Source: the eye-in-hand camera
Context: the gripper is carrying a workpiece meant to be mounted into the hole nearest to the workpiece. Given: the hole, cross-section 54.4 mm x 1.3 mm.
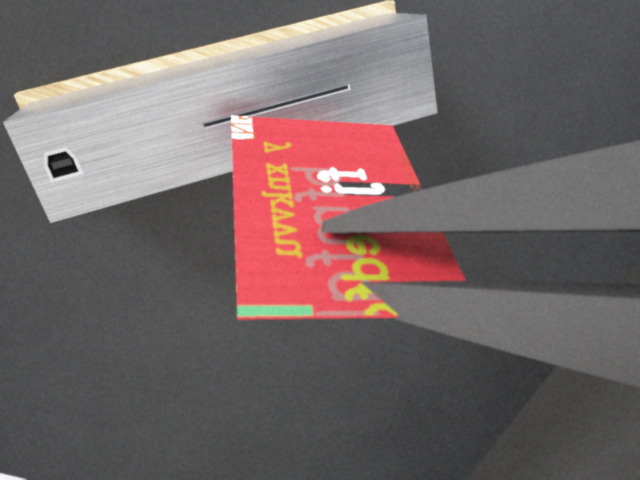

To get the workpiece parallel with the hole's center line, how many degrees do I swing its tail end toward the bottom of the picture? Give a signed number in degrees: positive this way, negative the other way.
-17.5

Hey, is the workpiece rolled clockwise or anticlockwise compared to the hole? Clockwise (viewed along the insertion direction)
Clockwise

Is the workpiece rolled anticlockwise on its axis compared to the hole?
No

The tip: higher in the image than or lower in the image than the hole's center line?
Lower

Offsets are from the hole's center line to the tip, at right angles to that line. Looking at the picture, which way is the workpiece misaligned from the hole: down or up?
Down

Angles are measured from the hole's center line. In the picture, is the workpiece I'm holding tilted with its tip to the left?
No

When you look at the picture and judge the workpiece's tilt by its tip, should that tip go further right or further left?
The tip should go further left.

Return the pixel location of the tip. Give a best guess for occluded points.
(313, 121)

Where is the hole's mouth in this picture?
(277, 106)

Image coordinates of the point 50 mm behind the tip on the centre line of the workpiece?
(337, 214)

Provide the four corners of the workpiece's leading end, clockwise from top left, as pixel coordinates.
(235, 115), (387, 124), (387, 127), (235, 118)

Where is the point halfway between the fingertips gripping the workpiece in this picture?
(329, 255)

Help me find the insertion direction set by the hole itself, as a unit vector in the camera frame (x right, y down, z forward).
[-0.26, -0.38, 0.89]

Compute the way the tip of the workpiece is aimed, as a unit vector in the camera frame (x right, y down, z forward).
[-0.14, -0.65, 0.75]

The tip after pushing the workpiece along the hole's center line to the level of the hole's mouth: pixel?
(299, 110)

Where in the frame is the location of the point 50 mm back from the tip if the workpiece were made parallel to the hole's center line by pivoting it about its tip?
(362, 159)
